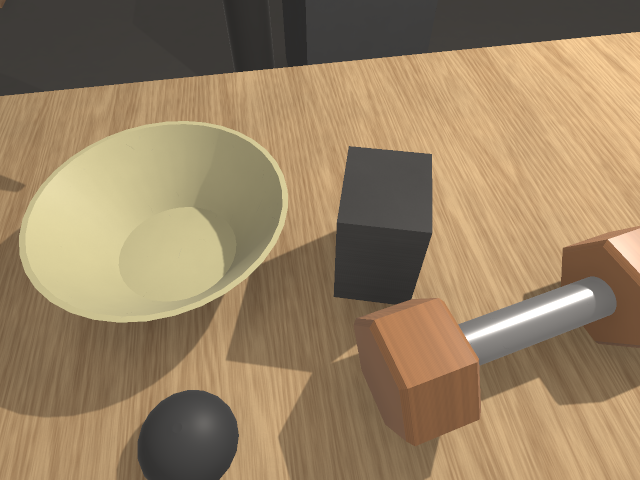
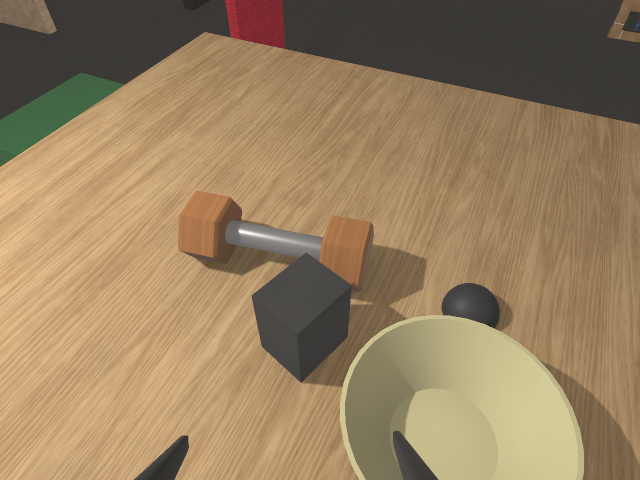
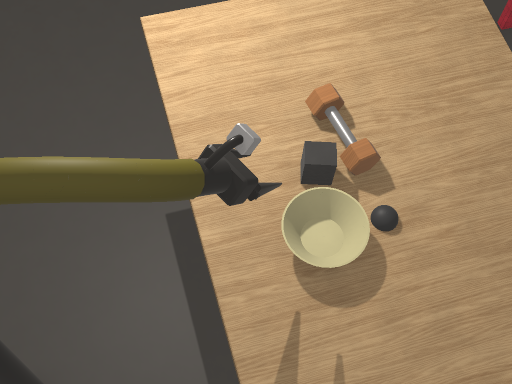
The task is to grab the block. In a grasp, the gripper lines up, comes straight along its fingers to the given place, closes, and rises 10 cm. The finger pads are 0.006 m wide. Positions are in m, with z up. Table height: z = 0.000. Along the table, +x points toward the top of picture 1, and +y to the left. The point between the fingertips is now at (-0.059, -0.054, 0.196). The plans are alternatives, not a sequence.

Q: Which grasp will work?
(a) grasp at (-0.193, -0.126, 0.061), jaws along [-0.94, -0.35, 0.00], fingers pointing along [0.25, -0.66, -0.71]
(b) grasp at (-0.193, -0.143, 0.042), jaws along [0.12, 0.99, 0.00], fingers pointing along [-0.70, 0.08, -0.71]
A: (b)

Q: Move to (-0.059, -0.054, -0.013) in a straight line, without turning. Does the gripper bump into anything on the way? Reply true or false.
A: true

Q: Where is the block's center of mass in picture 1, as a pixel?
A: (380, 229)

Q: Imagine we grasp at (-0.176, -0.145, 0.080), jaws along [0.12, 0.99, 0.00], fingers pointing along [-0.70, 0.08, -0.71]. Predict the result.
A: It slips out as the fingers close.

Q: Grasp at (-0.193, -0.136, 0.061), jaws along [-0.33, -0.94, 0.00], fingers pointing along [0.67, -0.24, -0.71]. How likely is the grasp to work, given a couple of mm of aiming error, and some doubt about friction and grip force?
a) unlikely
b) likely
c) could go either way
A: b

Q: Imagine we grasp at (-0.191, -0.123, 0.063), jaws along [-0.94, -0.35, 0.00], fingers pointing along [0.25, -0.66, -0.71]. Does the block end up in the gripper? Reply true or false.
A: false

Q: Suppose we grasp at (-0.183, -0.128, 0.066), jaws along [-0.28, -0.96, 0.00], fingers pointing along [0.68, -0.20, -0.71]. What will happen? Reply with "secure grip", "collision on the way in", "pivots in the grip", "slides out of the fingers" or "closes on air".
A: collision on the way in

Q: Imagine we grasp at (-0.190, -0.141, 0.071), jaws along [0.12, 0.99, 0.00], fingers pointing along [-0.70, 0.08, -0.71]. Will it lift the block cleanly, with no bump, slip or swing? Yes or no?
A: Yes

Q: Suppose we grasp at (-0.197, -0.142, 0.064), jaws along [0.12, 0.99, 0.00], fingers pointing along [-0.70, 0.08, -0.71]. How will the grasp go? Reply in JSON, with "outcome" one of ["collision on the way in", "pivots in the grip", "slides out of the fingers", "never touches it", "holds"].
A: {"outcome": "holds"}

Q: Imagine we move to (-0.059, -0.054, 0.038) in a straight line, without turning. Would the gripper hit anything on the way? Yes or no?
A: No
